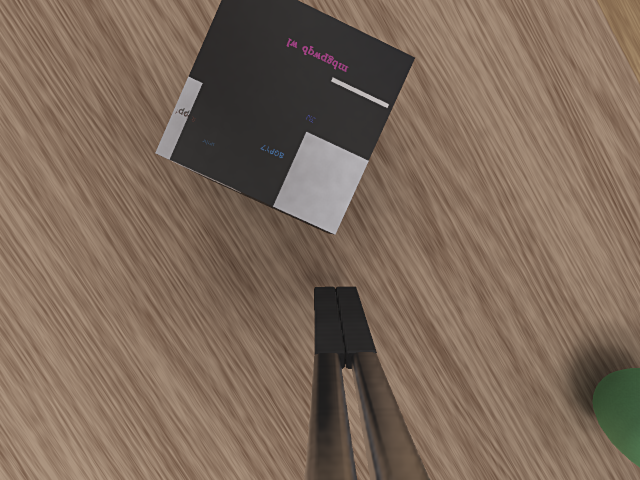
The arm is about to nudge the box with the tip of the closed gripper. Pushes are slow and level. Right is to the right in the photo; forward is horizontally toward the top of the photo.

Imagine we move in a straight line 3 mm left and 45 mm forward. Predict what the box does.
It slides, and turns counterclockwise by about 10° (seen from above).
